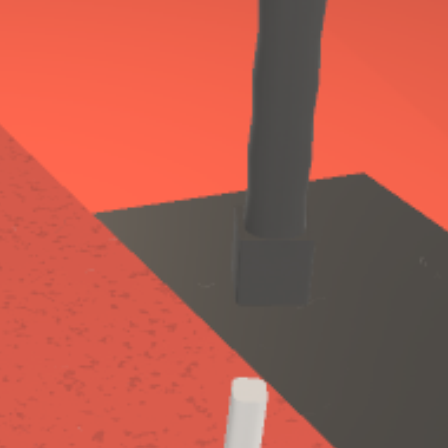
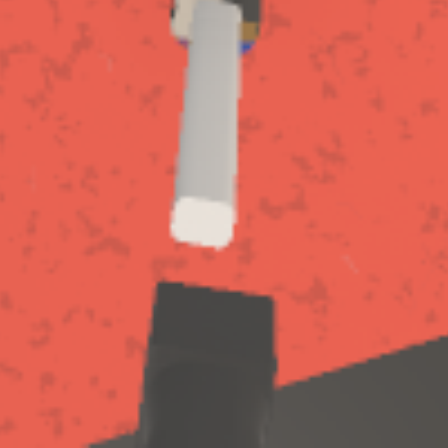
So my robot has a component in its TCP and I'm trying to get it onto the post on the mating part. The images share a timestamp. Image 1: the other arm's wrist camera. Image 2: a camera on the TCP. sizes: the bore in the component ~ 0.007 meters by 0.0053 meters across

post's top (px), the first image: (249, 389)
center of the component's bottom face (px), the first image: (269, 286)
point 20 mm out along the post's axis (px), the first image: (266, 263)
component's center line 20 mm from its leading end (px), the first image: (280, 147)
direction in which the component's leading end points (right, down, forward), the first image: [0.01, 0.79, 0.61]
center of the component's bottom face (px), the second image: (209, 337)
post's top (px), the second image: (202, 222)
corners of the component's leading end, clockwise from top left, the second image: (157, 277), (276, 295), (261, 398), (142, 380)
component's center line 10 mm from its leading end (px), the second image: (206, 412)
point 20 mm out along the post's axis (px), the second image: (194, 357)
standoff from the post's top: 0.0159 m
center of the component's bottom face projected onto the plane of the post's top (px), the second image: (214, 232)
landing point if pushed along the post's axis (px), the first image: (255, 385)

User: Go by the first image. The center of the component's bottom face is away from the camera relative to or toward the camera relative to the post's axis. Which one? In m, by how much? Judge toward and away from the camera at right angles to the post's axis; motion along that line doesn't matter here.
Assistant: 0.0015 m away

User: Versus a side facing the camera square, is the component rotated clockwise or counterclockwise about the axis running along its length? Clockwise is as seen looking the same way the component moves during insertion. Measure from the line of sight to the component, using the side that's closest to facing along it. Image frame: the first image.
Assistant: counterclockwise

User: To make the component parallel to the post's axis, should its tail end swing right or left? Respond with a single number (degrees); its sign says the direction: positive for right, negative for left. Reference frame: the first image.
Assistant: 2.9

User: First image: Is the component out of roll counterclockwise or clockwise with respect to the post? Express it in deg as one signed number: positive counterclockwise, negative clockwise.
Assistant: 1.2
